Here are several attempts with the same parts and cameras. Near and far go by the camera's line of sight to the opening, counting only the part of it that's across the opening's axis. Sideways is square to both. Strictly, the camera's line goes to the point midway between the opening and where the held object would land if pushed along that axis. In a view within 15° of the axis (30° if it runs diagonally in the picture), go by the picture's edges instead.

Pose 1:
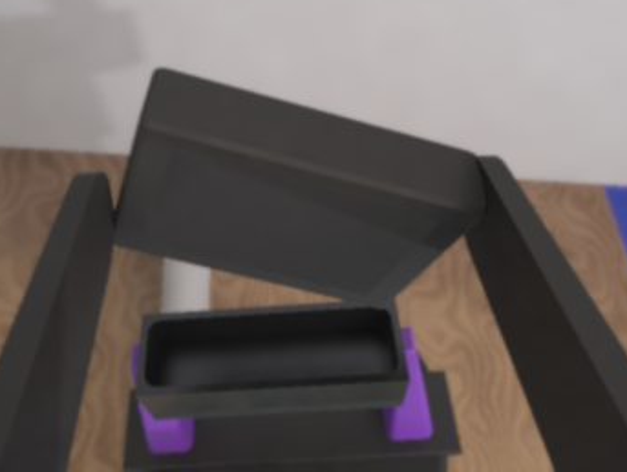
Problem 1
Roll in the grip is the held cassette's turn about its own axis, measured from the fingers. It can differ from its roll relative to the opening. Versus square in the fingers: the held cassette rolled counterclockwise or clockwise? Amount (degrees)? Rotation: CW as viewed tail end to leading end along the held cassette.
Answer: 8° clockwise
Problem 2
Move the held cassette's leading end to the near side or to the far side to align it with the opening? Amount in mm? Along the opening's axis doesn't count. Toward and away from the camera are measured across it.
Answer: 6.3 mm to the near side
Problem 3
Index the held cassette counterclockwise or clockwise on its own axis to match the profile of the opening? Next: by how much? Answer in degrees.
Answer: 8° counterclockwise
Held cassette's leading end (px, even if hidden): [252, 250]

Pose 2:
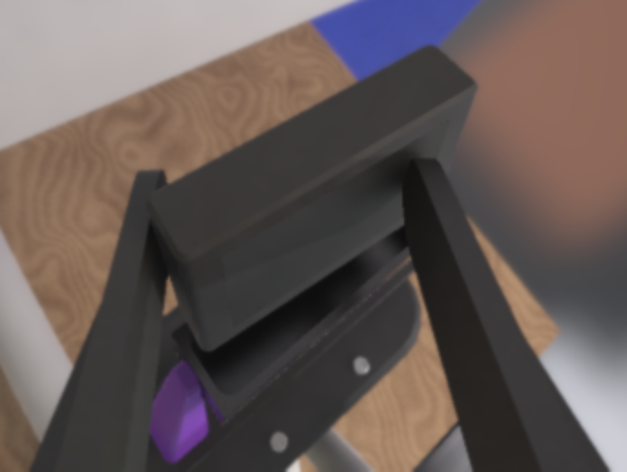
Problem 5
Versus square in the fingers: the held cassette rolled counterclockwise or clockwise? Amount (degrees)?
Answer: 30° counterclockwise
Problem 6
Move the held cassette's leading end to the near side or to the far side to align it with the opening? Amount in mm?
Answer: 0.8 mm to the near side
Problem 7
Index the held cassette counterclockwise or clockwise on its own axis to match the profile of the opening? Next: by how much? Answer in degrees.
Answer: 6° counterclockwise
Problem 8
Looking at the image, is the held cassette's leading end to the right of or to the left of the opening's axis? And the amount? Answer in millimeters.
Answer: 3.1 mm left
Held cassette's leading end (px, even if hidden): [313, 247]

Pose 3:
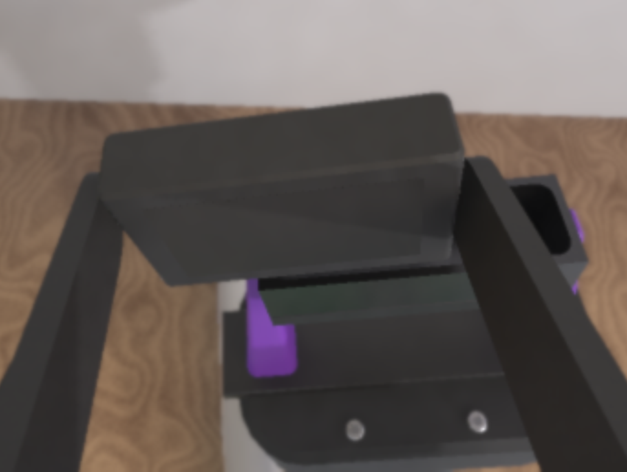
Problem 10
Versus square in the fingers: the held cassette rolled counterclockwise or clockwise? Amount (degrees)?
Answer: 0°
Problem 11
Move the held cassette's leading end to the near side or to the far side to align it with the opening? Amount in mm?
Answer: 2.4 mm to the far side
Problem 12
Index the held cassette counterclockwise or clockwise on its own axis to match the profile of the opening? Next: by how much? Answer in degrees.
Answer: 0°
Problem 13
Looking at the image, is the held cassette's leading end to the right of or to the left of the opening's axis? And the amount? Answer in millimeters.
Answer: 21.9 mm left
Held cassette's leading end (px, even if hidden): [302, 244]

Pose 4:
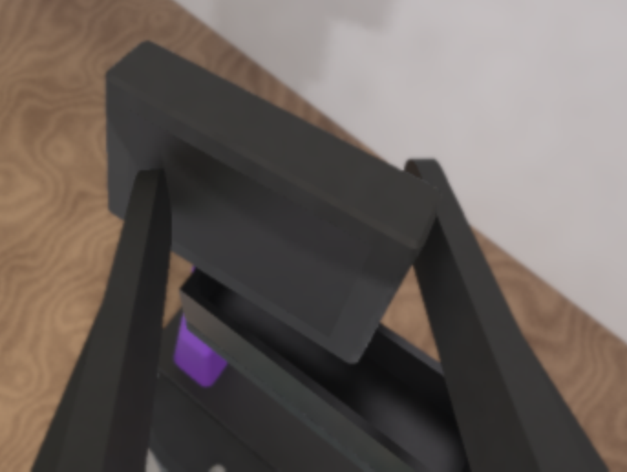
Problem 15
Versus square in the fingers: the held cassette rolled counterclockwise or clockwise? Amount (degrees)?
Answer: 31° clockwise
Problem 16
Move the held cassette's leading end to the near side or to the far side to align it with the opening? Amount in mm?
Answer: 11.5 mm to the near side
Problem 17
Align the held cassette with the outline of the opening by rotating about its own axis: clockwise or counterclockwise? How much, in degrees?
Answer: 6° clockwise
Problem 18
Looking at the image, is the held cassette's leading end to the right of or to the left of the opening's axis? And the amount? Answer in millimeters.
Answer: 20.4 mm left
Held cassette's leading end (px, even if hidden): [237, 260]

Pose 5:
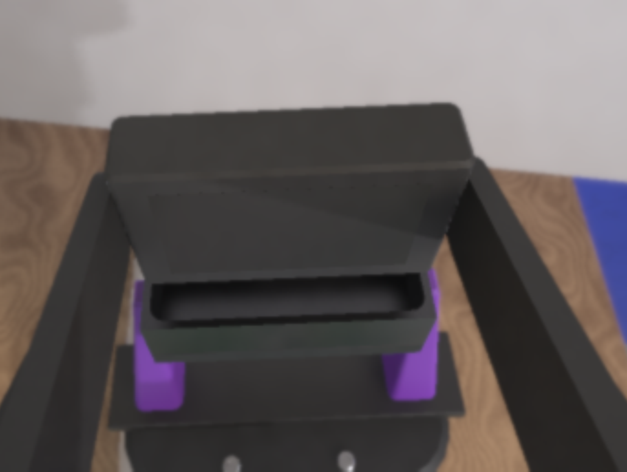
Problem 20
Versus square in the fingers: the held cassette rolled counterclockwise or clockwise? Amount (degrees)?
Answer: 0°
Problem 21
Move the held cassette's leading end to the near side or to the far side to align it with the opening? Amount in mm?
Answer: 0.0 mm
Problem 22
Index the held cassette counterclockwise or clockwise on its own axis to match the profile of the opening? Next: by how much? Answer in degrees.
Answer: 0°
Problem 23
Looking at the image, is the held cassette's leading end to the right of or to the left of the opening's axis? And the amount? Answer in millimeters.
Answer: 0.0 mm
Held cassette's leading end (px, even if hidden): [286, 249]

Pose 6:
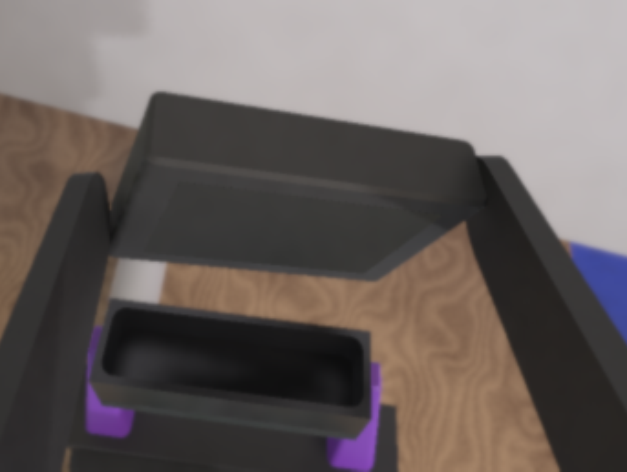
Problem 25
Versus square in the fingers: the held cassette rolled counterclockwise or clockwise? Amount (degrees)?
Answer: 1° clockwise
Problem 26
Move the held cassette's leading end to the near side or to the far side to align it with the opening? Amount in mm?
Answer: 12.2 mm to the near side
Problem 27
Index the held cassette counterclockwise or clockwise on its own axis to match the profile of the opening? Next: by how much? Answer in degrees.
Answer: 8° clockwise
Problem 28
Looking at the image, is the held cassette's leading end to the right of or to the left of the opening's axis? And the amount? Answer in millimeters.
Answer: 1.5 mm right
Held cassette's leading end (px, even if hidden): [249, 241]
